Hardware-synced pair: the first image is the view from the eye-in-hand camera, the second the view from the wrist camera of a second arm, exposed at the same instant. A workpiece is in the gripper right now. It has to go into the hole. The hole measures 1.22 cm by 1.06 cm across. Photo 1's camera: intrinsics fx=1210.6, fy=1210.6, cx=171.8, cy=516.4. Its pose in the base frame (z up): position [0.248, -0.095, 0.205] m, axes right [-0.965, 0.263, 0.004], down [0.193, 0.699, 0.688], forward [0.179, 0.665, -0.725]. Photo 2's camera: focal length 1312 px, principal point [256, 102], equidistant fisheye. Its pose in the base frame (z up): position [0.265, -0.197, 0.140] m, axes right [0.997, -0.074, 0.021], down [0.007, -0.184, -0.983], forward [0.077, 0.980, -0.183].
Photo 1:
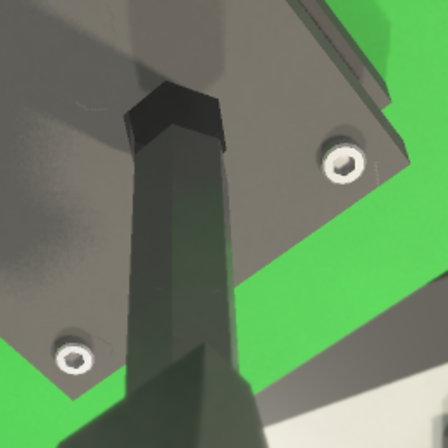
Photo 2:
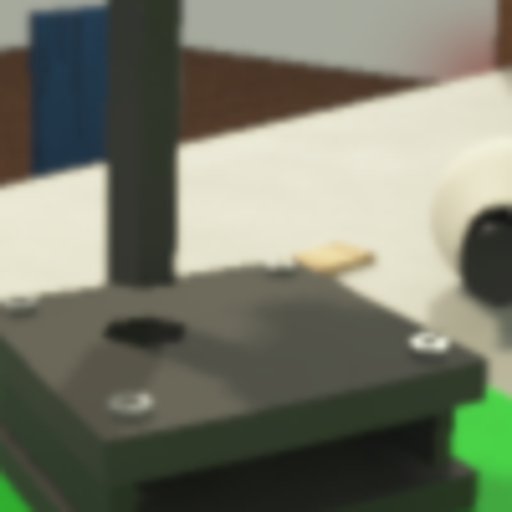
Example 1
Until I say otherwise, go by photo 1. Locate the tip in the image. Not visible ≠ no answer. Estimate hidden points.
[181, 169]

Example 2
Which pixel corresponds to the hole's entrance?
[175, 133]

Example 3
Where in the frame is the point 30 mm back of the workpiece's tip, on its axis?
[183, 342]

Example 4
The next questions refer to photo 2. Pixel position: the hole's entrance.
[145, 331]

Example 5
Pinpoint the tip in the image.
[141, 278]

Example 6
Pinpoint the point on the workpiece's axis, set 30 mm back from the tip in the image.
[145, 47]

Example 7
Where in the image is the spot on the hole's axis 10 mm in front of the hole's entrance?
[144, 258]

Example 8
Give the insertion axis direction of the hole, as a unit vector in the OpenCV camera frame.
[-0.02, 0.98, 0.18]

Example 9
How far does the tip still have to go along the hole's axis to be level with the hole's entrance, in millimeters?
7 mm

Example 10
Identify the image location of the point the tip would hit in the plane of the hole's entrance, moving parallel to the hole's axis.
[141, 329]

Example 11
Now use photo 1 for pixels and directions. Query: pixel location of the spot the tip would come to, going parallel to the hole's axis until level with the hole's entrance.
[181, 138]

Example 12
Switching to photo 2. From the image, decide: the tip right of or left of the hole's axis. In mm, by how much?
0 mm

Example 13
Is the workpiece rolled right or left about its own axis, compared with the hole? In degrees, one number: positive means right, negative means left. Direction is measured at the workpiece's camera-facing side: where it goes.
1

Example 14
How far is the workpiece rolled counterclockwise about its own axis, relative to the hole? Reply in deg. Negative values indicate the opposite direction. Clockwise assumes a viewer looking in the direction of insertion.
1

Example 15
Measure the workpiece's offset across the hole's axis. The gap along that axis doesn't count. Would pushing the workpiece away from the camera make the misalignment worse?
Yes

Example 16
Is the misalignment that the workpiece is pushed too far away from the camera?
Yes

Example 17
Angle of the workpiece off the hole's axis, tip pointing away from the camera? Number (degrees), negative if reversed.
-2

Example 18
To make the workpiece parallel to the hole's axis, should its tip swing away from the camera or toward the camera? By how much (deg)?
away, 2°

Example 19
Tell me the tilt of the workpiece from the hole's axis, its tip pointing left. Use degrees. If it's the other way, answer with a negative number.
1
